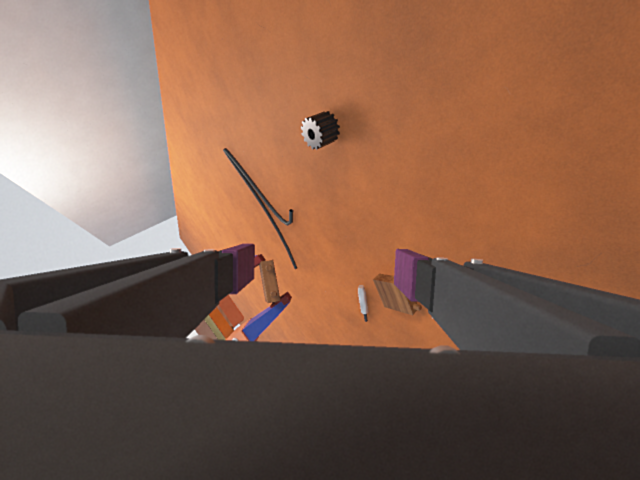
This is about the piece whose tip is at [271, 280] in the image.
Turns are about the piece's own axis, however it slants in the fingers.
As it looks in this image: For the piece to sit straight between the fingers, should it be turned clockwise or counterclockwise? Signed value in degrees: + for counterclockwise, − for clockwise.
+24.6
